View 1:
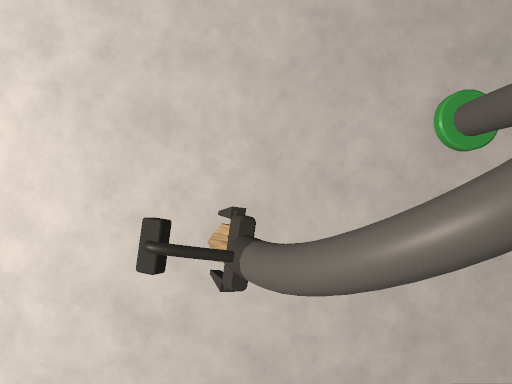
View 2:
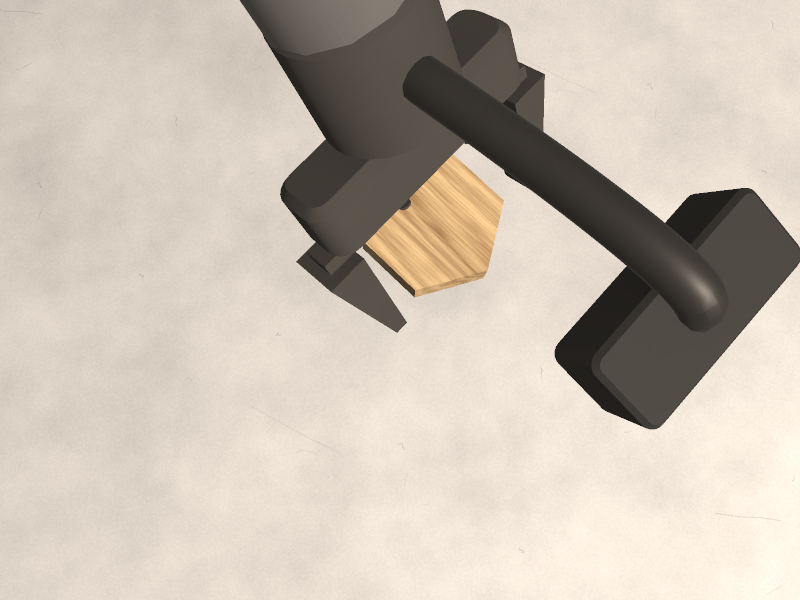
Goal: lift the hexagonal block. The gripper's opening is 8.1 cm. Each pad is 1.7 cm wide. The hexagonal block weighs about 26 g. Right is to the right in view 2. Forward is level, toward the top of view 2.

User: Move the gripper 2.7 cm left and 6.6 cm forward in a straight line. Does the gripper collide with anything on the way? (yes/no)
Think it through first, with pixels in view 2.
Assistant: Path of the gripper's tip: [458, 246] to [397, 107]
Height above the table: 0.9 cm to 0.9 cm
After 3.1 cm, a finger hits the hexagonal block at [379, 257].
Answer: yes
